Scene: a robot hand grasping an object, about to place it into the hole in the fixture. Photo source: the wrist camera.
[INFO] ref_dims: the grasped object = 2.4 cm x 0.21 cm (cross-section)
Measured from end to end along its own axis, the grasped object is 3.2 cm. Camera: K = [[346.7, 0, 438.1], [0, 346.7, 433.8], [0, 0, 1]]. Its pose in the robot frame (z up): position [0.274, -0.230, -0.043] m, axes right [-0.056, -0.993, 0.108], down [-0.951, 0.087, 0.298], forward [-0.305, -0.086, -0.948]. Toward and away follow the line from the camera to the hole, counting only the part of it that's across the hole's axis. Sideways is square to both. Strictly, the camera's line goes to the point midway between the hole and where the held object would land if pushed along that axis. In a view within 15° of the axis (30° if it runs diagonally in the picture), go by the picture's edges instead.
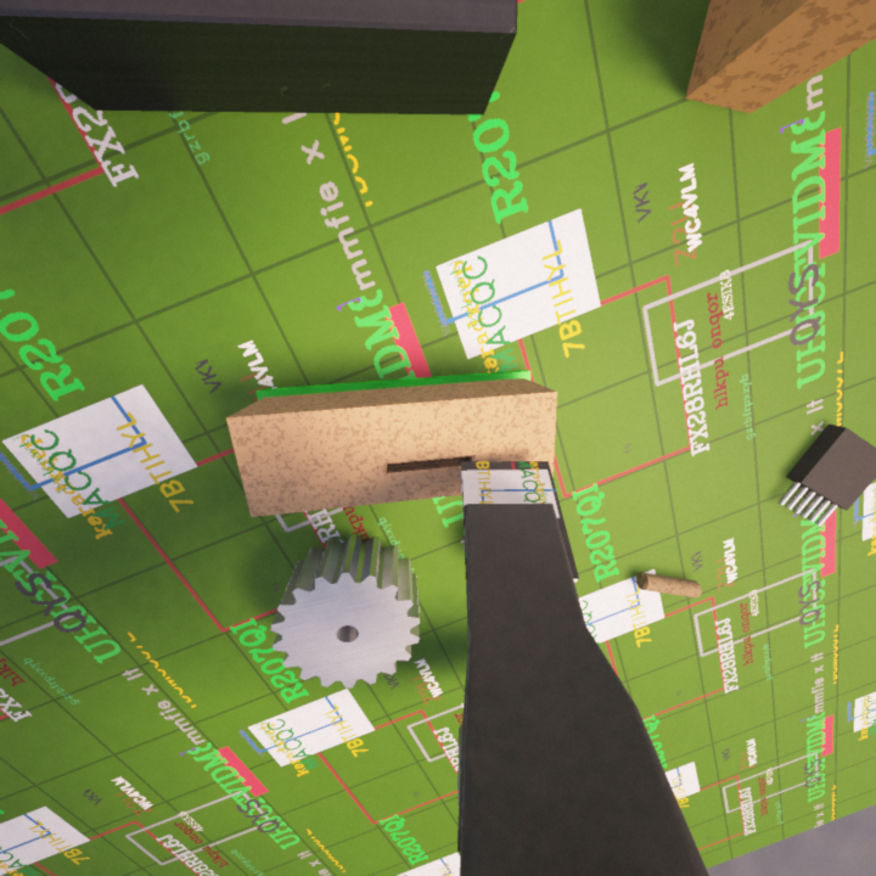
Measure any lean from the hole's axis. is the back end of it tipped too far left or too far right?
left

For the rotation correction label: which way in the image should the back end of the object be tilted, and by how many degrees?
Right, 18°

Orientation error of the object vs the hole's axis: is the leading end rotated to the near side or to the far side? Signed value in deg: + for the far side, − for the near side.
-25

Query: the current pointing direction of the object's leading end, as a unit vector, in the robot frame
[0.49, -0.13, -0.86]

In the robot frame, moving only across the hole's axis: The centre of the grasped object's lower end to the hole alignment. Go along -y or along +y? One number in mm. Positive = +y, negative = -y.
20.5

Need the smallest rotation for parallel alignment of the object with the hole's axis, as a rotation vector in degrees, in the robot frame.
[8, 30, 0]
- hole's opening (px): [429, 465]
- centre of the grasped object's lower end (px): [504, 463]
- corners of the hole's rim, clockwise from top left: [385, 464], [472, 456], [472, 465], [386, 474]
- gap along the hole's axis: 3.2 mm
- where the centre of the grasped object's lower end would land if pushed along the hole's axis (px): [500, 459]
